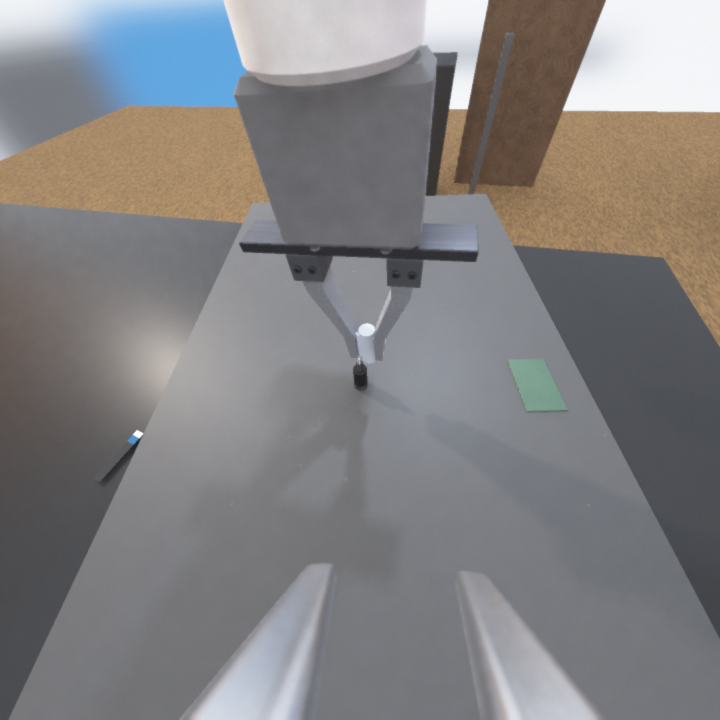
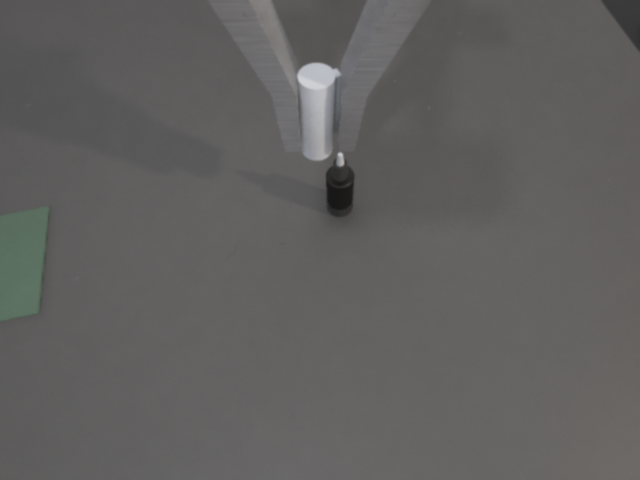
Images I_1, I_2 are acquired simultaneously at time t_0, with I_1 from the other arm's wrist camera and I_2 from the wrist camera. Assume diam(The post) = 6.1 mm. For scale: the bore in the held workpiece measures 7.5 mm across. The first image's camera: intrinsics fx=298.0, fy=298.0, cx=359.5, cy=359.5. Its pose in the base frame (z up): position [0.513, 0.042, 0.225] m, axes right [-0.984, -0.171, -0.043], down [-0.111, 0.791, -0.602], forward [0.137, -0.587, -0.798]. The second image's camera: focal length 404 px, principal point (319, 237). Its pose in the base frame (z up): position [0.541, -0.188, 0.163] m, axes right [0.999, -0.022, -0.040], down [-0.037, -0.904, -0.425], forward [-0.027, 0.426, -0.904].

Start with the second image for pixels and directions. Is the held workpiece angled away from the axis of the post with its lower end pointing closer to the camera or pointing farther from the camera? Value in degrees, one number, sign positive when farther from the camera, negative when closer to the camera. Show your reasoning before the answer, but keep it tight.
Lower end at (317, 149)
30 mm back along its center line: (316, 83)
If it were straight, that would be at (312, 86)
The difference has a component of 3.2 px farther from the camera
At about 2.47 px/mm, that's 3.2 / 2.47 = 1.3 mm
Its tail end leans asin(1.3 / 30) = 2° that way, so its lower end points closer to the camera
=> -2

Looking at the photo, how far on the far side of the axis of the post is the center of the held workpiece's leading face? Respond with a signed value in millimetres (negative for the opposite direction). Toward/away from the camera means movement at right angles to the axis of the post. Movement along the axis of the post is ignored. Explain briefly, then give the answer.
The second image: lower end at (317, 149), post at (340, 154)
The first image: lower end at (369, 357), post at (359, 358)
Let g be the gap along the axis, d the offset away from the second image's camera, and s the offset to the right in the second image
s ≈ -8.6 mm
In the second image it looks 2.0 mm out along the axis: 0.6 g + 0.8 d + 0.04 s = 2.0
In the first image it looks 0.1 mm out along the axis: 0.61 g - 0.77 d + 0.19 s = 0.1
Solving: g = 3.4 mm, d = 0.4 mm
=> +0.4

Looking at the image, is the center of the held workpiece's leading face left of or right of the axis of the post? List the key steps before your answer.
Lower end at (317, 149), post at (340, 154)
Gap along the axis ≈ 3.4 mm
Pushed straight on, it lands at (317, 154)
Its miss has a component of 22.9 px left
Scale that way ≈ 2.67 px/mm
Offset = 22.9 / 2.67 = 8.6 mm
=> Left

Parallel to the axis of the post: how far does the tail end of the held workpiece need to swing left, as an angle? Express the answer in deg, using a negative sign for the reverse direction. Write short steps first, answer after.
Lower end at (317, 149)
30 mm back along its center line: (316, 83)
If it were straight, that would be at (312, 86)
The difference has a component of 4.1 px right
At about 3.32 px/mm, that's 4.1 / 3.32 = 1.2 mm
Its tail end leans asin(1.2 / 30) = 2° that way, so its lower end points left
=> +2
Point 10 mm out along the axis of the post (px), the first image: (358, 350)
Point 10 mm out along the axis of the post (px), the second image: (340, 137)
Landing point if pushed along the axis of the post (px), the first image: (369, 360)

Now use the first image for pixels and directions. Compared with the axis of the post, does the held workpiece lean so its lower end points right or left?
Right
